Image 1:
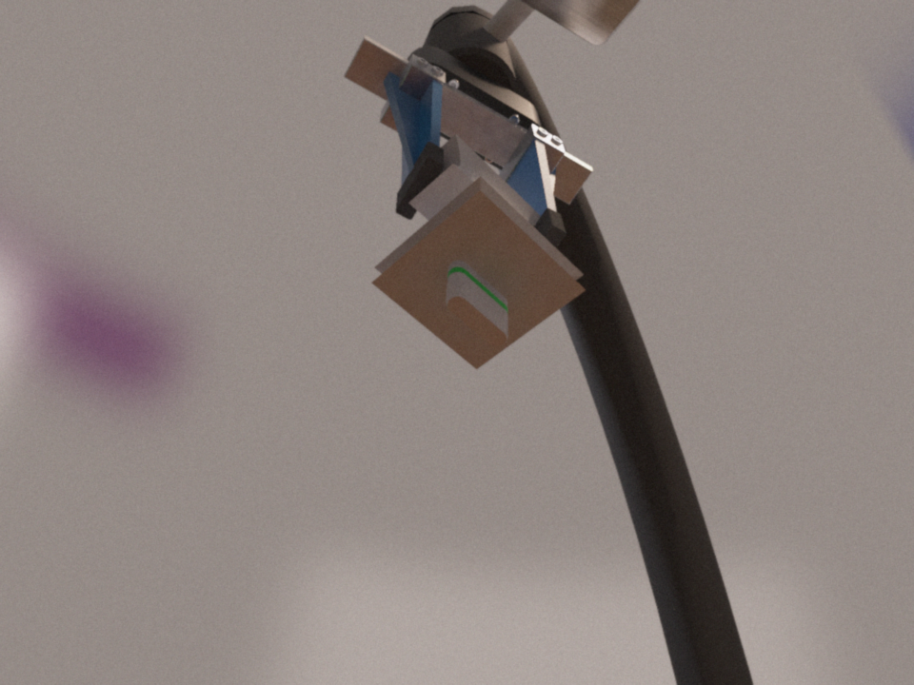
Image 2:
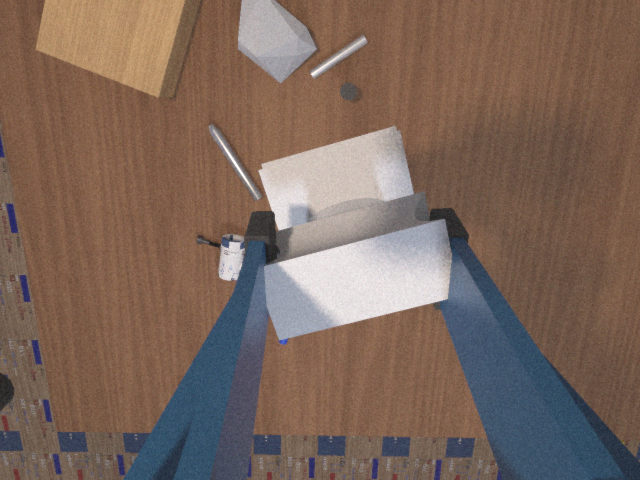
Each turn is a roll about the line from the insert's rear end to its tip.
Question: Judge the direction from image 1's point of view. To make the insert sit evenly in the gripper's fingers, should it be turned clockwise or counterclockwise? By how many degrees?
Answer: counterclockwise, 15°
